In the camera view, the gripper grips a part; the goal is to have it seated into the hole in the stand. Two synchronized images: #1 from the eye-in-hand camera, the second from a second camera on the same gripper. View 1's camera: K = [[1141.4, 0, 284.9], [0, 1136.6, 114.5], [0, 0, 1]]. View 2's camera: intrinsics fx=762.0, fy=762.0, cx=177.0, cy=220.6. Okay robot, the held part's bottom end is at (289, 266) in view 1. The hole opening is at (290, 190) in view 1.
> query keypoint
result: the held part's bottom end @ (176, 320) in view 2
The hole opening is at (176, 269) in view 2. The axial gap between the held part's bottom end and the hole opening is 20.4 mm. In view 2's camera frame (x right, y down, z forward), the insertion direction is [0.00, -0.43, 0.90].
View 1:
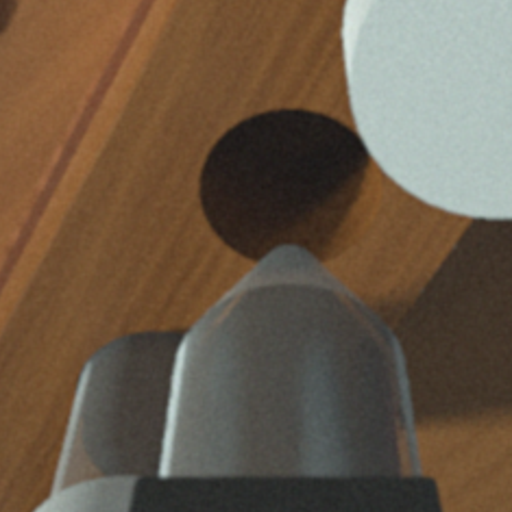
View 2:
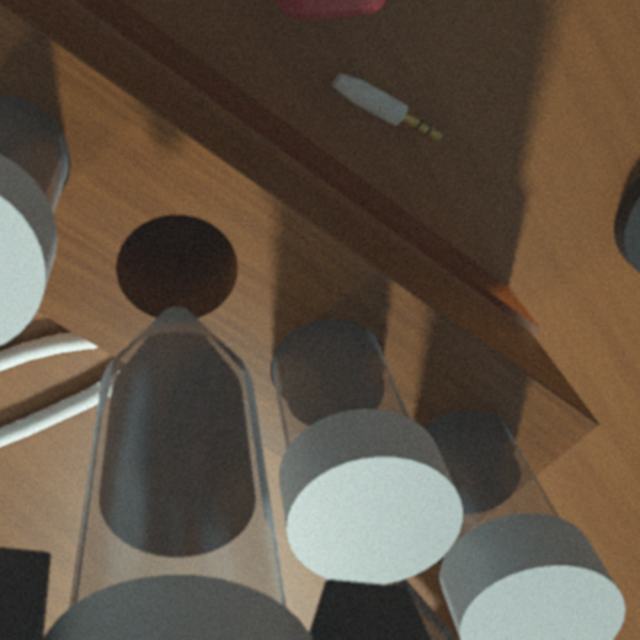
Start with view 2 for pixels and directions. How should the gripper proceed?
It's lined up and straight, so guide it straight in.
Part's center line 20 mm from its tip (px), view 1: (290, 360)
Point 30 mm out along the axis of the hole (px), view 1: (291, 308)
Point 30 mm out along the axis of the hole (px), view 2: (176, 348)
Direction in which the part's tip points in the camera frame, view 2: [0.00, -0.43, 0.90]
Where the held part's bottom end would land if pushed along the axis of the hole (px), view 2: (176, 270)
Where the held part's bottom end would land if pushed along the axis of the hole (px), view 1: (289, 190)
